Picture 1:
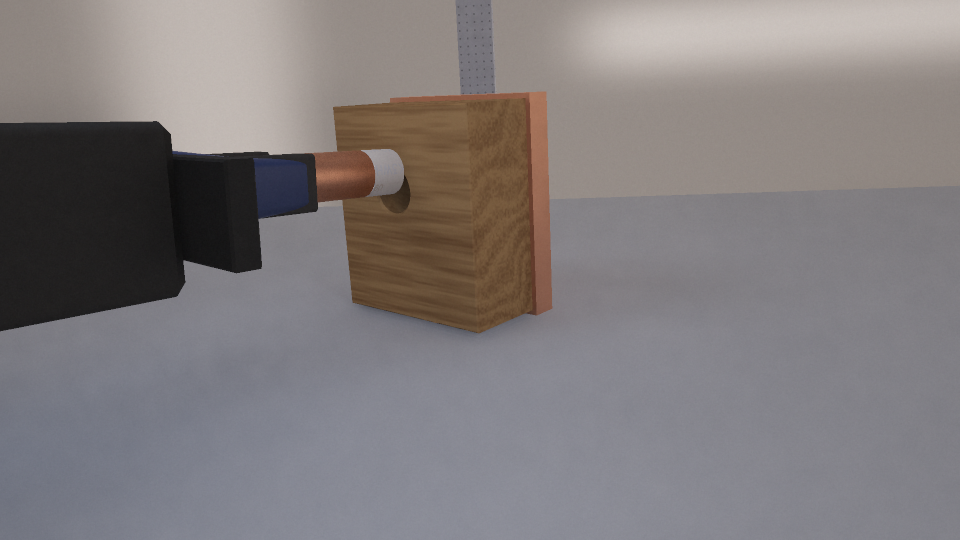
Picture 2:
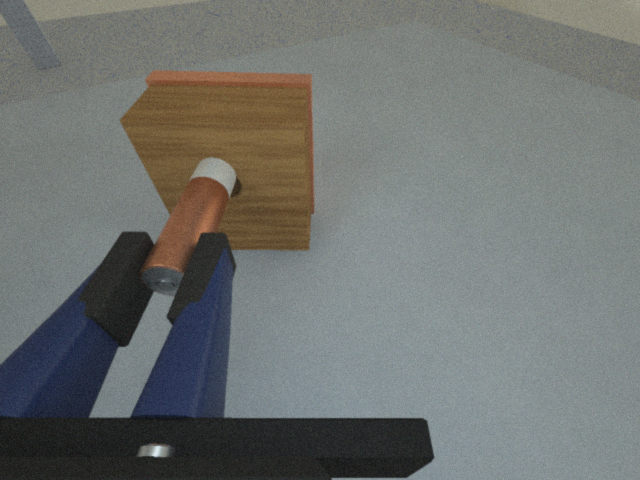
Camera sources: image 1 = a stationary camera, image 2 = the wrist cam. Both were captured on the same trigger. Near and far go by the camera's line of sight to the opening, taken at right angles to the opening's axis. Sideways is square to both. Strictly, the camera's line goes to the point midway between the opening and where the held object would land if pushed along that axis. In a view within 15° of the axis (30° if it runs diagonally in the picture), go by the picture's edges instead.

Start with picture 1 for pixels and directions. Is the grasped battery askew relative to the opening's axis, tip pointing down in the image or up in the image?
down

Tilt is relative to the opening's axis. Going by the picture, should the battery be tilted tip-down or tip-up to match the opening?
tip-up
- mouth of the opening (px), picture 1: (392, 190)
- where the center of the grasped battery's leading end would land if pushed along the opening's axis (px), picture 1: (391, 171)
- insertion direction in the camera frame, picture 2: [-0.01, -0.75, 0.66]
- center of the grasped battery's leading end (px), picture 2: (217, 173)
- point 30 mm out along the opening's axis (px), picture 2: (200, 244)
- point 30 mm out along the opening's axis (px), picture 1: (316, 205)
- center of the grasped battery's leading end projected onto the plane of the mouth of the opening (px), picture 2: (217, 172)
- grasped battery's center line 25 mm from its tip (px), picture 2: (196, 218)
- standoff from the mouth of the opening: 0.5 mm
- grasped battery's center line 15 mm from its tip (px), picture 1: (352, 174)

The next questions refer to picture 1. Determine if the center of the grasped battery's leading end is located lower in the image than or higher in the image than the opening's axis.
higher

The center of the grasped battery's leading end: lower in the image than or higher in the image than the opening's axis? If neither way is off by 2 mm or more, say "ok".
higher
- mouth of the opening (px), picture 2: (221, 185)

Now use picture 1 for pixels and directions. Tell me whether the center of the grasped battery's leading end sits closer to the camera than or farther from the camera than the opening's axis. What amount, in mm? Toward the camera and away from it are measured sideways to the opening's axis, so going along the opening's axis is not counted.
1.1 mm closer

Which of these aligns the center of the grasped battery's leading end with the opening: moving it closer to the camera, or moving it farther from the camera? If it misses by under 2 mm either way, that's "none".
none
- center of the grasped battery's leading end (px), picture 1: (389, 171)
